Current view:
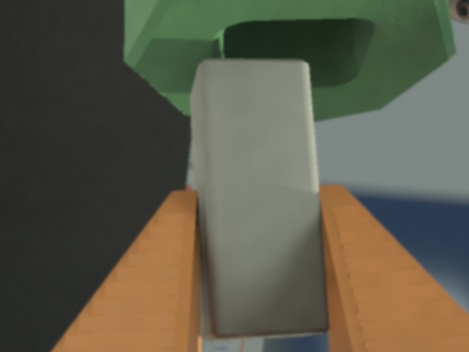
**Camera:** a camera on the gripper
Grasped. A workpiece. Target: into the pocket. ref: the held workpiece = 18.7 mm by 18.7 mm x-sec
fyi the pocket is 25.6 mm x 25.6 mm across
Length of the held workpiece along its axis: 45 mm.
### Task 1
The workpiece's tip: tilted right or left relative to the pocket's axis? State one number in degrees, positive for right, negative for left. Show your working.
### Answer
Tip at (246, 78)
30 mm back along its center line: (257, 246)
If it were straight, that would be at (254, 242)
The difference has a component of 2.0 px right
At about 5.99 px/mm, that's 2.0 / 5.99 = 0.3 mm
Its rear end leans asin(0.3 / 30) = 1° that way, so its tip points left
Answer: -1
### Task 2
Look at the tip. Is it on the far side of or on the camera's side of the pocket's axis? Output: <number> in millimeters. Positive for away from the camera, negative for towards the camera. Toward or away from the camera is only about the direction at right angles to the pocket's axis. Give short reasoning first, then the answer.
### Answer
Tip at (246, 78), pocket at (295, 65)
Gap along the axis ≈ 1.8 mm
Pushed straight in, it lands at (245, 69)
Its miss has a component of 1.1 px away from the camera
Scale that way ≈ 2.72 px/mm
Offset = 1.1 / 2.72 = 0.4 mm
Answer: 0.4
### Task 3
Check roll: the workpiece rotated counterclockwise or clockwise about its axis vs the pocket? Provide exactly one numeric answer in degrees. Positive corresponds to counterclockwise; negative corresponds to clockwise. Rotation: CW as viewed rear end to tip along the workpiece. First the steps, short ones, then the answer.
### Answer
Across its tip, its midline runs from (197, 78) to (293, 79)
Matched to the pocket, that would run from (197, 81) to (294, 76)
So it's rolled about 8° clockwise
Answer: -8
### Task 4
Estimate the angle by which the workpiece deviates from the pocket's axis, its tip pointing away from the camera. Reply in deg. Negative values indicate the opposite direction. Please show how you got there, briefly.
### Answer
If it were straight, the workpiece would be seen about 62° from end-on
It's seen about 68° from end-on
Its rear end leans 68 - 62 = 6° away from the camera, so its tip points towards the camera
Answer: -6
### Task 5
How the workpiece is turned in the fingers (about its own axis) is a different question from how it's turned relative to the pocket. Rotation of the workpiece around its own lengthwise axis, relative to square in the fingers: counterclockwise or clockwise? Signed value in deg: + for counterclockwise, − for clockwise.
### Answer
-10
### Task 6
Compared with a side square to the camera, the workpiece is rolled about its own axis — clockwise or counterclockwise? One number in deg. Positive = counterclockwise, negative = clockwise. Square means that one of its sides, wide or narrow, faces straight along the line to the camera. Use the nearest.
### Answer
-11
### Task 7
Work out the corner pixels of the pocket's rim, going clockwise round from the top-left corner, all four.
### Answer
(223, 27), (382, 23), (355, 95), (224, 99)
